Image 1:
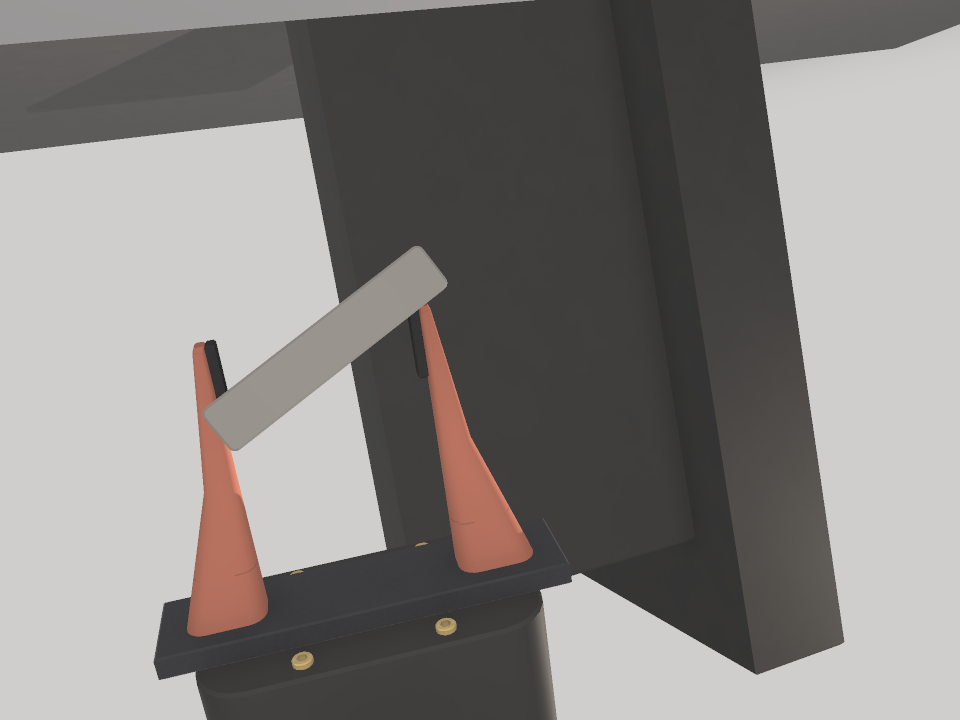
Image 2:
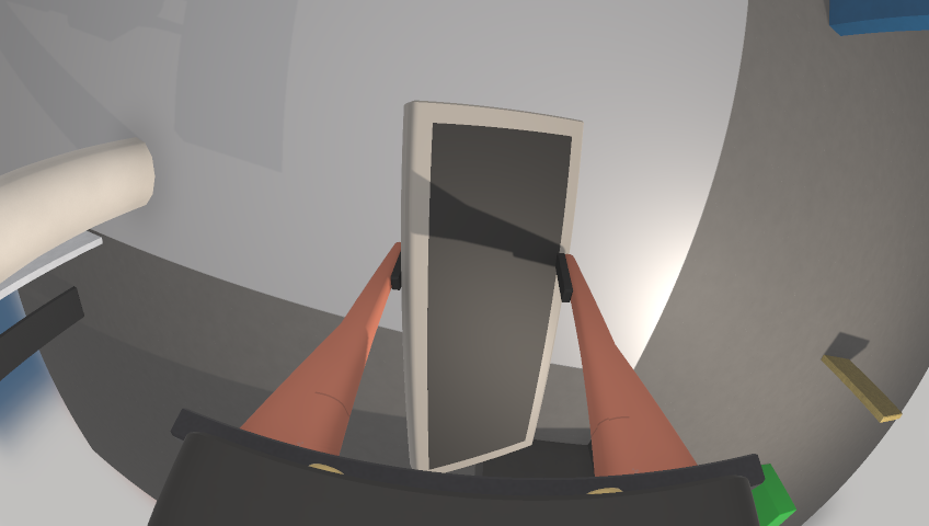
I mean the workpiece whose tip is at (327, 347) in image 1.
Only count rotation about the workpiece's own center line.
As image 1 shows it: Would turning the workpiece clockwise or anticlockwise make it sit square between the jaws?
clockwise

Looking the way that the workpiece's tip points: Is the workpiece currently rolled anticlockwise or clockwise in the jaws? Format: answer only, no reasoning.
clockwise

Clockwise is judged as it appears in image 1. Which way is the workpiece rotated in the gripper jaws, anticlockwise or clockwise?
anticlockwise

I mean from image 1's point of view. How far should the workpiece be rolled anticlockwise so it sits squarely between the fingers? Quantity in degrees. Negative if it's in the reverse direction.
-28
